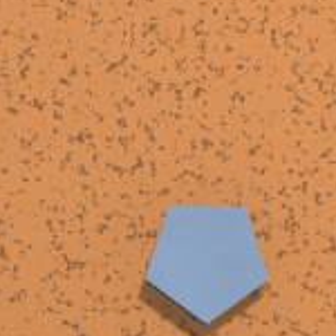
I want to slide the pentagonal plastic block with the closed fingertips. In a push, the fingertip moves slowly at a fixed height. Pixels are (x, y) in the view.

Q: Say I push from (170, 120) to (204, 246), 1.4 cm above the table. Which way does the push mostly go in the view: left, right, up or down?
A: down

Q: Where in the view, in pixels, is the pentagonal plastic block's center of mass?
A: (206, 261)

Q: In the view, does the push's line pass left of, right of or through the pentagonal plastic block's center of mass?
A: Through it

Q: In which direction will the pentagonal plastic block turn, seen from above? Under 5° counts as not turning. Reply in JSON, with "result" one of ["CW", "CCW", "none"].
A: {"result": "none"}
